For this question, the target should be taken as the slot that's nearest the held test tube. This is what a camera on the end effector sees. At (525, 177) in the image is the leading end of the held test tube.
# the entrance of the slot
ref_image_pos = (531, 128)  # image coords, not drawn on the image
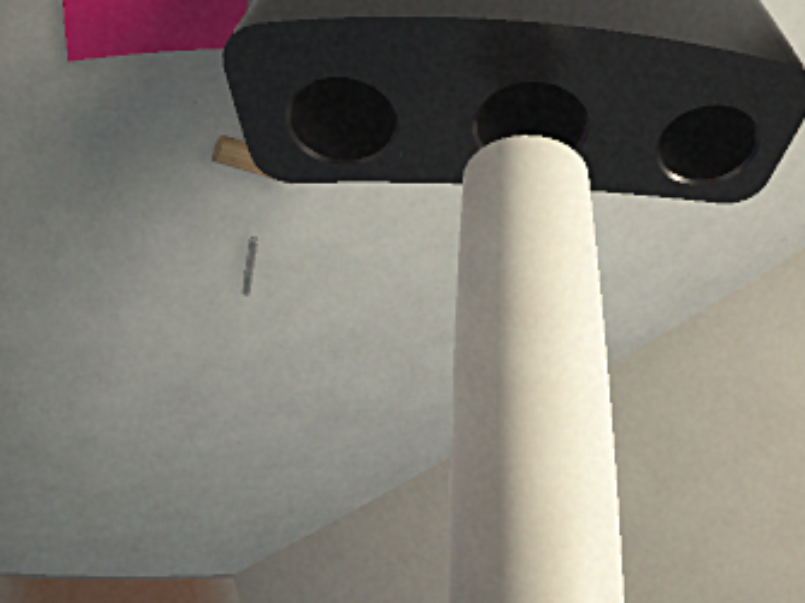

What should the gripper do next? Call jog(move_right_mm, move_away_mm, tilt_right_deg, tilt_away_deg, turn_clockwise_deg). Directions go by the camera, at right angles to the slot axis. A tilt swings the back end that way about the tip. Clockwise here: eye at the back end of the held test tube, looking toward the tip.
jog(1.5, 5.2, 1, -2, 0)
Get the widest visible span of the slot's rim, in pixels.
109 px
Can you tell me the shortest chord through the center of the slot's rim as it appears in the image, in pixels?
82 px
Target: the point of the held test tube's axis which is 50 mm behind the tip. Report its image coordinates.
(532, 452)
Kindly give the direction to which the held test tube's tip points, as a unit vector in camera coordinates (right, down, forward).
[-0.03, -0.90, 0.44]
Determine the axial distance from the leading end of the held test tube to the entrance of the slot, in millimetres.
20.0 mm
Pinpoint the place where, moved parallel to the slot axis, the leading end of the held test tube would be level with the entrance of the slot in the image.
(522, 109)
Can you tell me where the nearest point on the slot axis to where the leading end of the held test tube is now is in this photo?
(534, 196)
